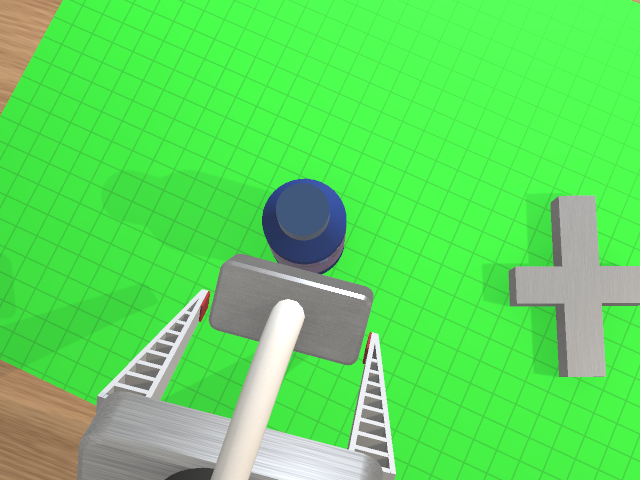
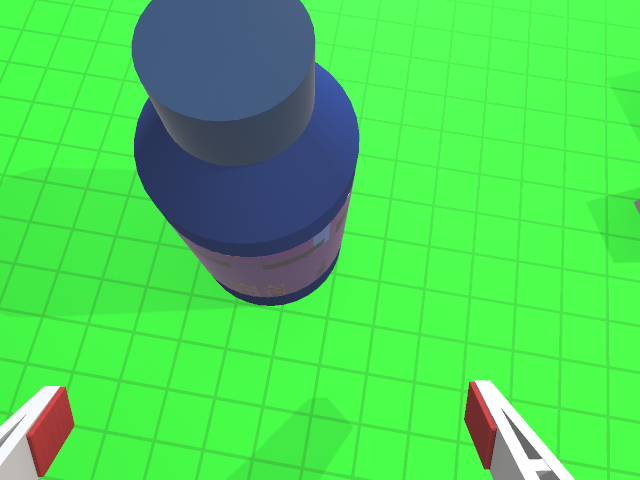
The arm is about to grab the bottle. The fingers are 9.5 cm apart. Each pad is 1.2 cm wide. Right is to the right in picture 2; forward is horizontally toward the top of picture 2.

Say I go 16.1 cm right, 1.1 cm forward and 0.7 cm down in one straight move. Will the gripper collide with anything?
No
